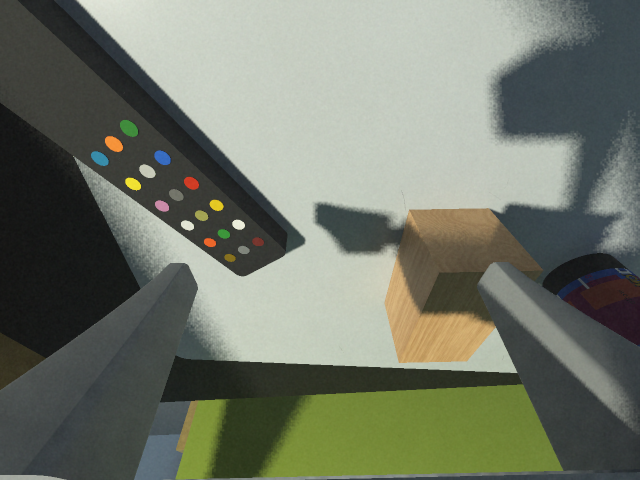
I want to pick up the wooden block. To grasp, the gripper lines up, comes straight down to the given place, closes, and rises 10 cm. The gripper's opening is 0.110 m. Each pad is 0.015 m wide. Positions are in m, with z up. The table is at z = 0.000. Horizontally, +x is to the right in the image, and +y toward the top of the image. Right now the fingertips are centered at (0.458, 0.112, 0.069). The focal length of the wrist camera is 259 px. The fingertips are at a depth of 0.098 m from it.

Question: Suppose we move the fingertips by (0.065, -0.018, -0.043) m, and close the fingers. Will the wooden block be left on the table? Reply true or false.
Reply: false

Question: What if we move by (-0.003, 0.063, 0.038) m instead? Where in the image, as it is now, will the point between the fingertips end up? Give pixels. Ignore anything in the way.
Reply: (371, 155)

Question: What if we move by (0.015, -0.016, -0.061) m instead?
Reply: (356, 213)

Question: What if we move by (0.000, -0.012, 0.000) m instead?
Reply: (338, 294)

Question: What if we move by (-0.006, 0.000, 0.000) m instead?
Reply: (325, 274)
